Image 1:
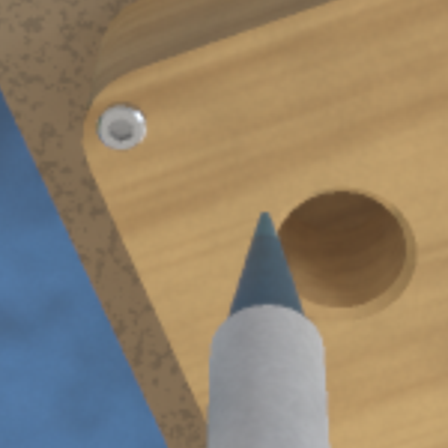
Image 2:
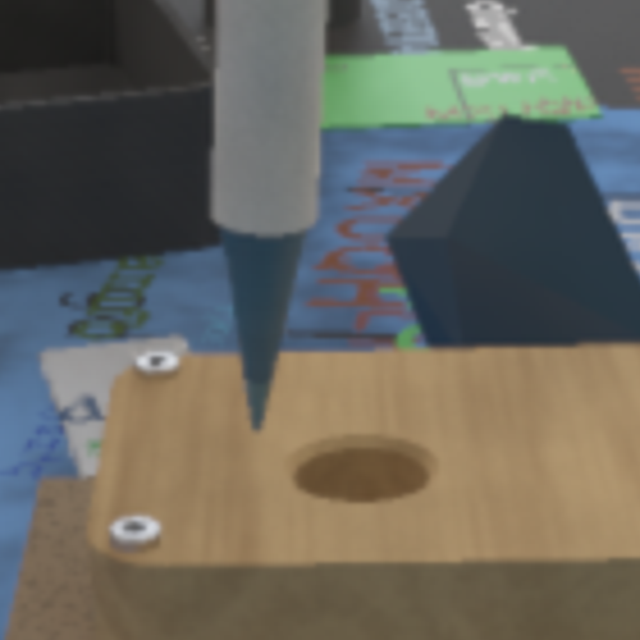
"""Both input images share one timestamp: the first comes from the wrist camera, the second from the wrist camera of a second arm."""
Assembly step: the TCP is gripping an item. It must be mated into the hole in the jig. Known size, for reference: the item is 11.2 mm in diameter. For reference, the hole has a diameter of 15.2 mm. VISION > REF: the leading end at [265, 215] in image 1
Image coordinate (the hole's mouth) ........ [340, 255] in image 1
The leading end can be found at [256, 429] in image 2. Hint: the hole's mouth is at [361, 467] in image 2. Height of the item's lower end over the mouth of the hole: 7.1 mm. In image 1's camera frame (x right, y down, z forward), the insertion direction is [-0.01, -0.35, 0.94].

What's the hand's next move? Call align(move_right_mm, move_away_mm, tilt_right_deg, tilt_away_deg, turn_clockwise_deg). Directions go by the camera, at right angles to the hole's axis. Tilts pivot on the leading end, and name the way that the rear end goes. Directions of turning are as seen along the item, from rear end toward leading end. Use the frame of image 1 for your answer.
align(8.3, 9.2, 0, -4, 0)
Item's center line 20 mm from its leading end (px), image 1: [266, 322]
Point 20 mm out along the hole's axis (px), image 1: [347, 349]
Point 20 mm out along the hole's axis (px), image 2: [356, 301]
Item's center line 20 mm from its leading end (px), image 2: [262, 259]
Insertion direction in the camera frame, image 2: [0.05, 0.95, 0.31]
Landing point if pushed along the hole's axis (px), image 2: [258, 488]
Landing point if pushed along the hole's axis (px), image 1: [265, 185]
